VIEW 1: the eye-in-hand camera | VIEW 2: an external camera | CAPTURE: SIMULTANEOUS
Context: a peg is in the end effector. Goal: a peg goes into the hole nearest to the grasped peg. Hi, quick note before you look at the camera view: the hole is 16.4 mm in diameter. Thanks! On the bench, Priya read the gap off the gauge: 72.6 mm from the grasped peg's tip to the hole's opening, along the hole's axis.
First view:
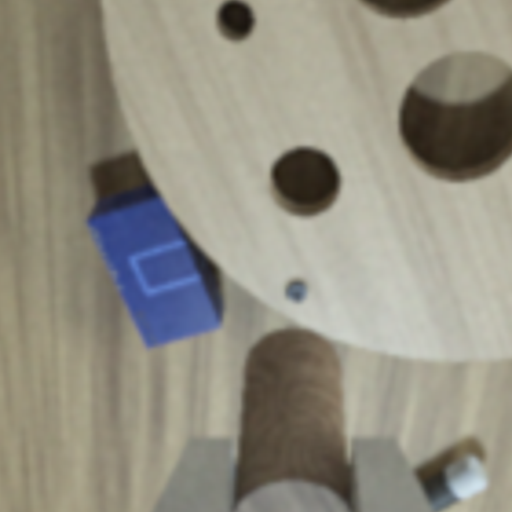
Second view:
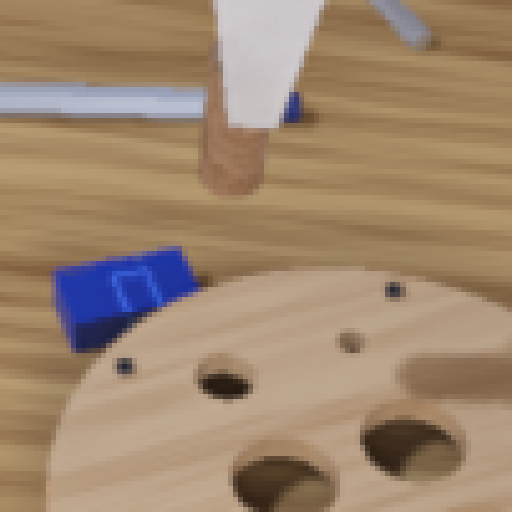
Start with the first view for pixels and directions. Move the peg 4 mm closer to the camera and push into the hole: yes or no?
No. Swing the peg's tail end 2° left, pivoting on its leading end. Then make that move, and slide it straight in.
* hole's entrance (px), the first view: x=304, y=182
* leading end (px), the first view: x=292, y=370
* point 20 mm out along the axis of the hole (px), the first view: x=302, y=217
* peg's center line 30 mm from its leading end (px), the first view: x=292, y=486
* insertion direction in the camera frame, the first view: [0.04, -0.58, 0.81]
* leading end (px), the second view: x=230, y=174
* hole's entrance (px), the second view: x=226, y=377
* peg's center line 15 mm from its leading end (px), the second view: x=235, y=130
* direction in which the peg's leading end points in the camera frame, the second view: [-0.02, 0.67, 0.75]
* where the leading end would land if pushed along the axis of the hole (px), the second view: x=209, y=376
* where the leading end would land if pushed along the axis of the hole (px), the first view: x=304, y=201

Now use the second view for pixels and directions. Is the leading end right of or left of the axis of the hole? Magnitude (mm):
left, 4 mm

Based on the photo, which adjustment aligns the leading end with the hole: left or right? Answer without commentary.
right
